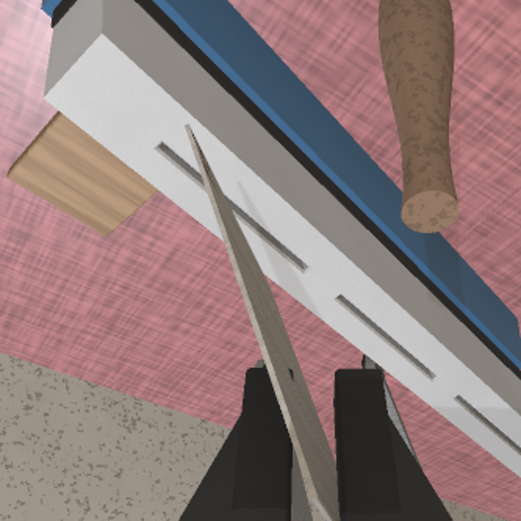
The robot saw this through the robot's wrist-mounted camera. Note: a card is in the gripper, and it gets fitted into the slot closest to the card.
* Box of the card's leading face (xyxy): [186, 128, 268, 284]
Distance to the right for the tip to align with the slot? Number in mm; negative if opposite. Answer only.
2
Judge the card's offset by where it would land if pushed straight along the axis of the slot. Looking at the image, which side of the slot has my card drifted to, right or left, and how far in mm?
Left, 2 mm
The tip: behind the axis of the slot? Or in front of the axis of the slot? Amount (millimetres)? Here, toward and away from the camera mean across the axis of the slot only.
13 mm in front
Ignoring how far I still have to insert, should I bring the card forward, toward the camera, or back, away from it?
I should bring it back.
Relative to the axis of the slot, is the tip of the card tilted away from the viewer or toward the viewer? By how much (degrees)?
8 deg toward
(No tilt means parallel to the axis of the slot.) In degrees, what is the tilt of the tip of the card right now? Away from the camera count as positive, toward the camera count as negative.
-8°
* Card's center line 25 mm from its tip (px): [260, 293]
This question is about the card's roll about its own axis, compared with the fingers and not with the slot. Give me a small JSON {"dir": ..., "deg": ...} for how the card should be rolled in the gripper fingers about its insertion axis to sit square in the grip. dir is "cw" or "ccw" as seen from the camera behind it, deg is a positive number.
{"dir": "cw", "deg": 16}
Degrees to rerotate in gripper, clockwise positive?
+16°
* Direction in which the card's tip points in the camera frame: [-0.29, -0.77, 0.57]
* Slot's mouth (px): [240, 213]
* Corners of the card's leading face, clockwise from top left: [186, 130], [191, 128], [268, 283], [265, 284]
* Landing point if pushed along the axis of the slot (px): [223, 172]
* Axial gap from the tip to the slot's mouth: 20 mm
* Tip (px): [232, 216]
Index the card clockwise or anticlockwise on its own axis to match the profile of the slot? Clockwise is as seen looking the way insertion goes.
Anticlockwise
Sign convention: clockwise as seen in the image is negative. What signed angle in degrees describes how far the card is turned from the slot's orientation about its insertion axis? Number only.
-23
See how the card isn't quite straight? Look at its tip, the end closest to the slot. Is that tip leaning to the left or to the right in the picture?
Left
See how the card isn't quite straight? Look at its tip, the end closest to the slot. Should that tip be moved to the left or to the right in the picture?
Right
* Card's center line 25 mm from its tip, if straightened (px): [246, 284]
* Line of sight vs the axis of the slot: 34 deg
